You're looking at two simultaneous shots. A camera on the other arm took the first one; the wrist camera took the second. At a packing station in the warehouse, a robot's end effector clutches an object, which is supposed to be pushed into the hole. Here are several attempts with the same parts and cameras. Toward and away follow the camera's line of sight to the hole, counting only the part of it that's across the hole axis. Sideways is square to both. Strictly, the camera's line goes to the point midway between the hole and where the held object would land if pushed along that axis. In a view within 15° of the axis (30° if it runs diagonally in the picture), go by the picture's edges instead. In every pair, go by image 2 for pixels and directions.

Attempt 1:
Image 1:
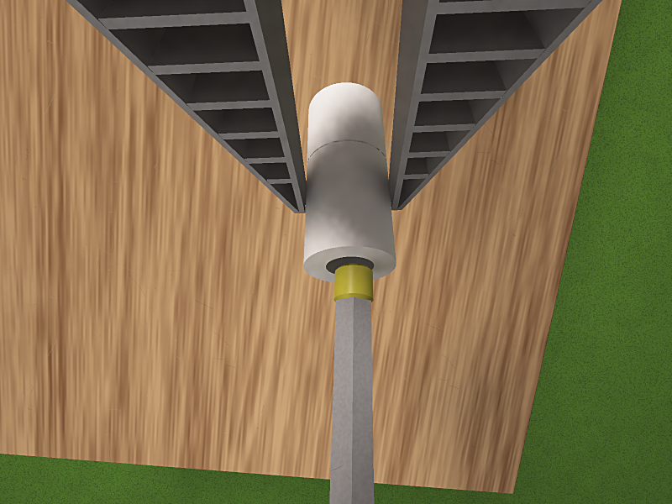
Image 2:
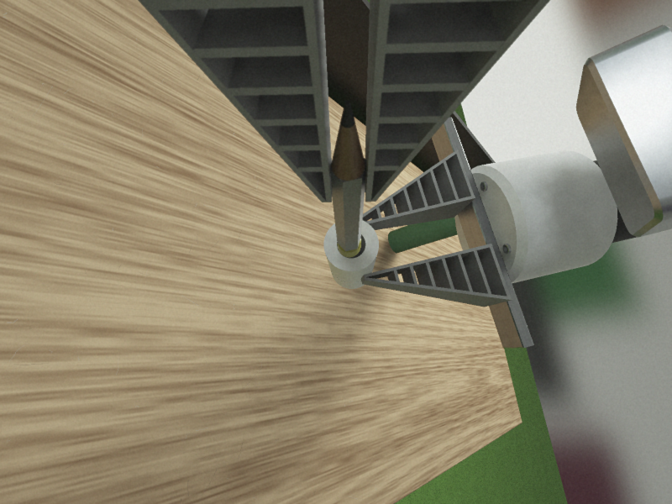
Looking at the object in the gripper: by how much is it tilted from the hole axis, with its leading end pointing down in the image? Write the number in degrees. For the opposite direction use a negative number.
2
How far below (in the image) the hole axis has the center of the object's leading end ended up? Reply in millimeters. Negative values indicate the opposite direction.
1.3
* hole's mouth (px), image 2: (351, 244)
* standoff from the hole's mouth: 0.3 mm

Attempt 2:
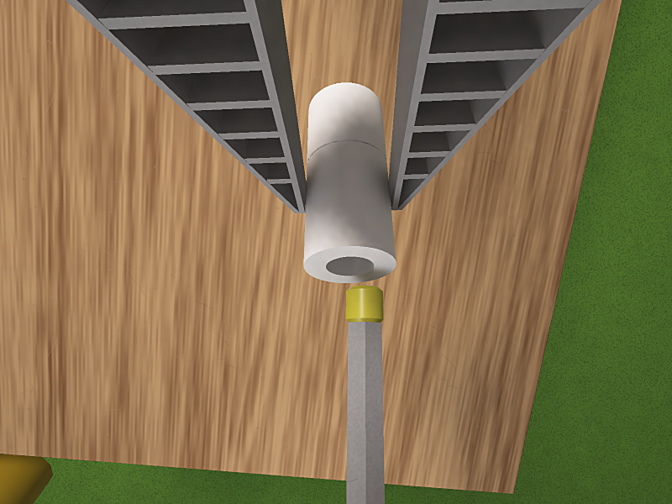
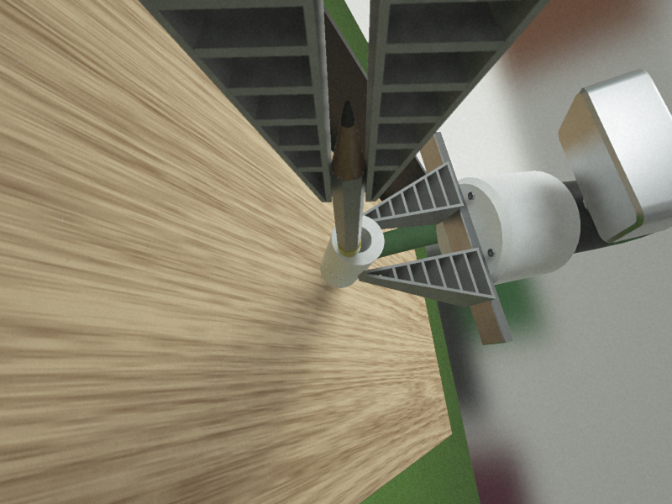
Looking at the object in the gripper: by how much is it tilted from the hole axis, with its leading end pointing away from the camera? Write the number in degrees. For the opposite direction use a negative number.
5
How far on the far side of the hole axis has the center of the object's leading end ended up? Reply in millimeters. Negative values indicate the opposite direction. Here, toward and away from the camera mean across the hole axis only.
-7.2
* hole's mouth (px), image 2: (358, 239)
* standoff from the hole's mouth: 4.1 mm

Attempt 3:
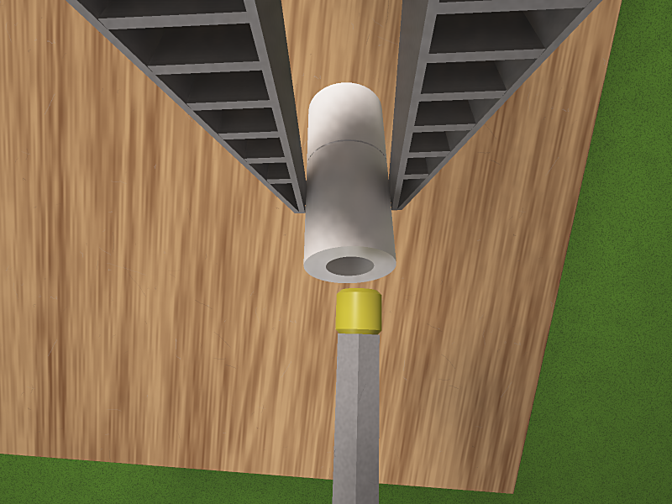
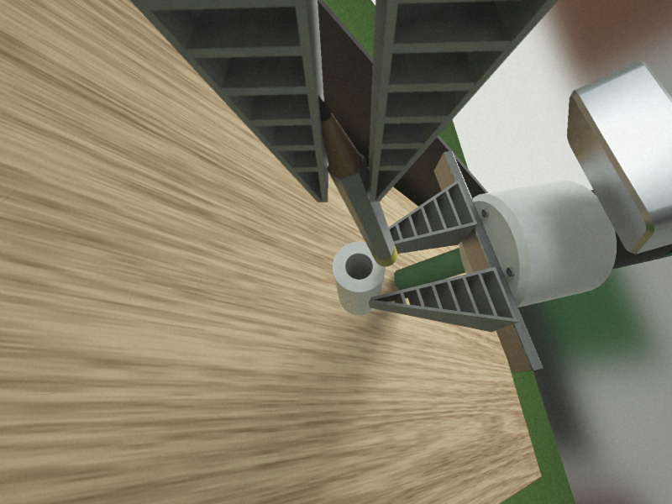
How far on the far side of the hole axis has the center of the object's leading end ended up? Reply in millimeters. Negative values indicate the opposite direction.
2.3
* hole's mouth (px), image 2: (359, 266)
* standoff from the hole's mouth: 11.3 mm

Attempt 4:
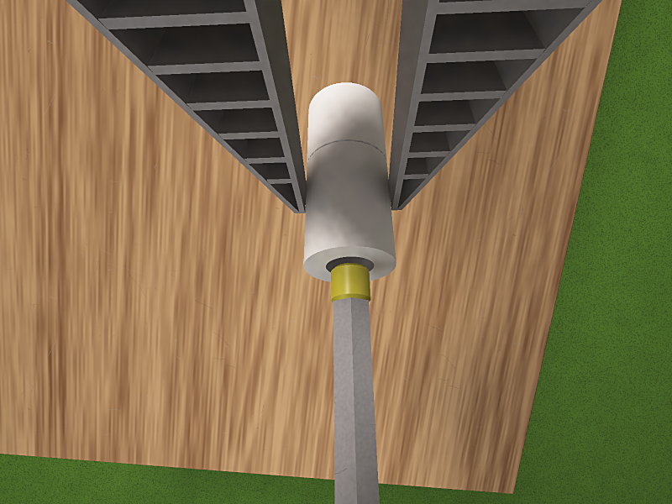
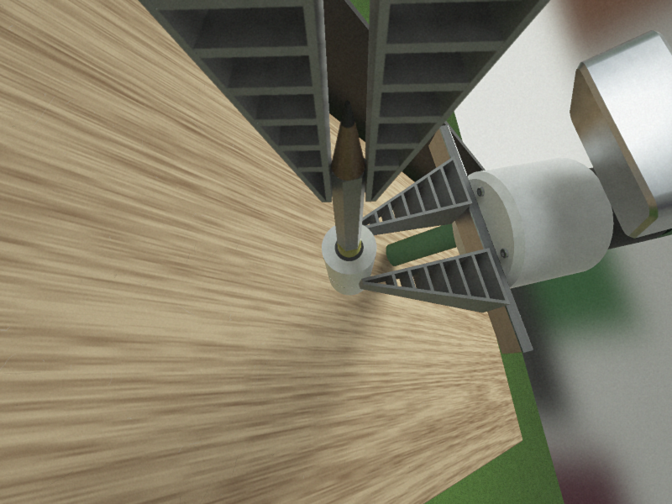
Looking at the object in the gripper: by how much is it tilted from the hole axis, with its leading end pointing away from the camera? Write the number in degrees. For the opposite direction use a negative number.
0
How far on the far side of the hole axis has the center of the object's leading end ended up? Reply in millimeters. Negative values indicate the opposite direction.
0.0
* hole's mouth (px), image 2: (349, 247)
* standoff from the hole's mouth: 0.7 mm

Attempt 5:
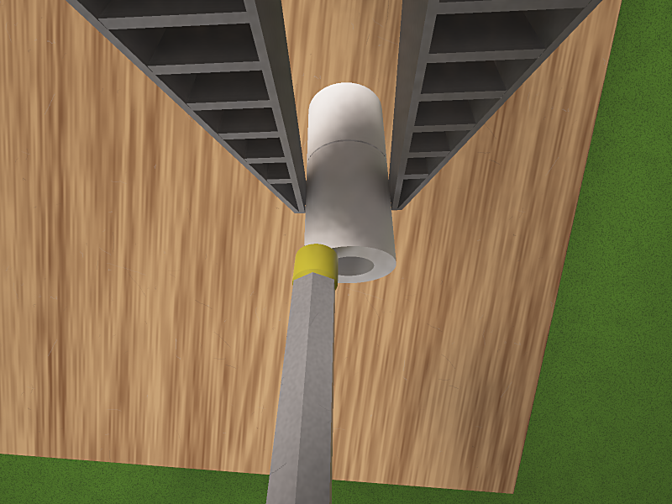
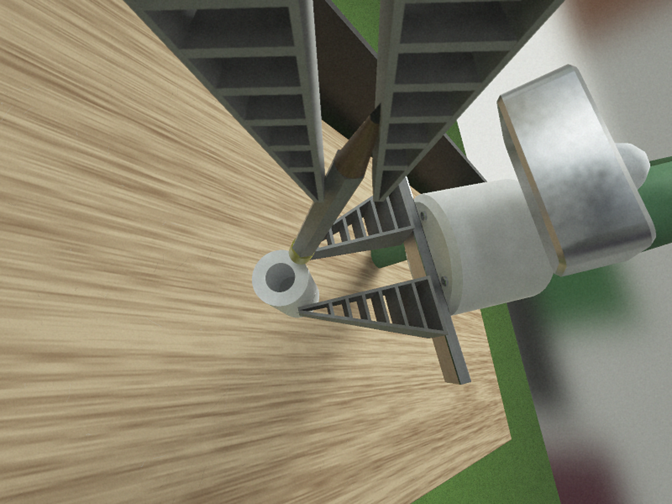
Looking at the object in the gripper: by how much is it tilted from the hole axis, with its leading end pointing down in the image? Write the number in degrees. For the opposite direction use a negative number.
5
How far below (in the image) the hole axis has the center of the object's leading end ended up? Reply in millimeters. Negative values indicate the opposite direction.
-10.3
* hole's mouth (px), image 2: (280, 277)
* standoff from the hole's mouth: 1.5 mm

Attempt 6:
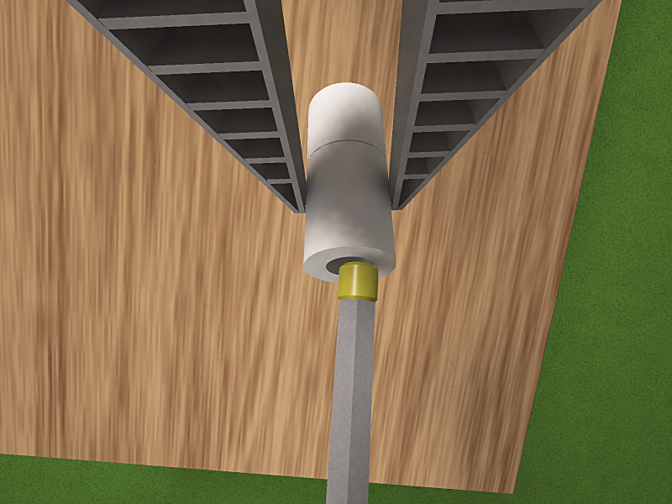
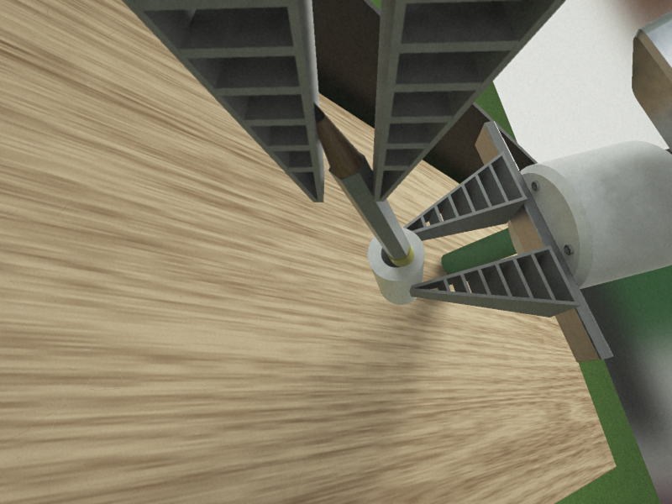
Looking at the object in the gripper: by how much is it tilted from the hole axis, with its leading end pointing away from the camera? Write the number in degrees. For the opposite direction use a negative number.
-3
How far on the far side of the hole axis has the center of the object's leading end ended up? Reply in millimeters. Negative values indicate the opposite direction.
-2.0
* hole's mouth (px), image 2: (395, 253)
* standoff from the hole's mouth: 0.9 mm
